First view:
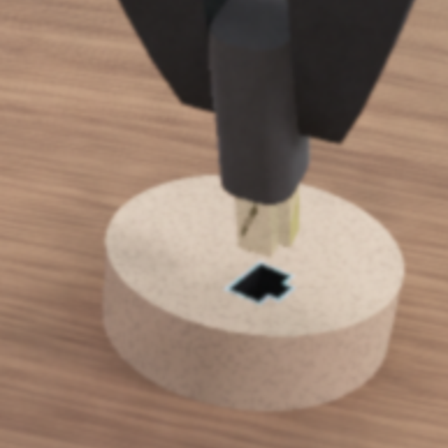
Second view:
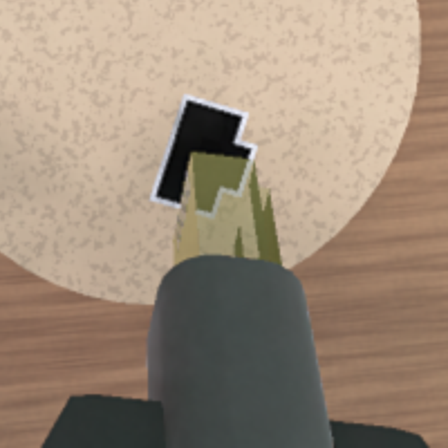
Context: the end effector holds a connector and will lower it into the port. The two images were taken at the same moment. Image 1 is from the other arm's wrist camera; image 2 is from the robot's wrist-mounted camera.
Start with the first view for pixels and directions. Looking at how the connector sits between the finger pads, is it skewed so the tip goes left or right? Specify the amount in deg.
0°
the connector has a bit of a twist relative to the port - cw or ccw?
ccw
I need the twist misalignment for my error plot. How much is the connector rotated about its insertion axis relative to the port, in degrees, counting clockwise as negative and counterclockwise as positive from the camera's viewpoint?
10°
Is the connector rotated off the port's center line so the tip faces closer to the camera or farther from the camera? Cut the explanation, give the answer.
Farther
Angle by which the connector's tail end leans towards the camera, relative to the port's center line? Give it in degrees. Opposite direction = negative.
+17
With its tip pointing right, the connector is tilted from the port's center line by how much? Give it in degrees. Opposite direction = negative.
+6
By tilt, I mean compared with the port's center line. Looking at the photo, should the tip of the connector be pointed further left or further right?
It should be pointed further left.
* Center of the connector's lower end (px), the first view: (267, 231)
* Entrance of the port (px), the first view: (260, 282)
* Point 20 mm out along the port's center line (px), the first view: (272, 190)
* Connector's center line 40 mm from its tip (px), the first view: (260, 61)
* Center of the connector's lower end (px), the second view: (212, 198)
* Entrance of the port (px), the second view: (199, 156)
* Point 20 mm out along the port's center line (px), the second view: (225, 238)
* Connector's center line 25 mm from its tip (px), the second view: (234, 416)
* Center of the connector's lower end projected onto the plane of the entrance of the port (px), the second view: (199, 155)
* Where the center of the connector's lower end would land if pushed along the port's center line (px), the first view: (260, 282)
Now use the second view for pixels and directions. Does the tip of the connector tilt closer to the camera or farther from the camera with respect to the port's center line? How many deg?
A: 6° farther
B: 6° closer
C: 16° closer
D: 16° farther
C
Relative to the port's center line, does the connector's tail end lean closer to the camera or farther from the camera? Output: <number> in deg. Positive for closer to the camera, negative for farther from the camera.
-16
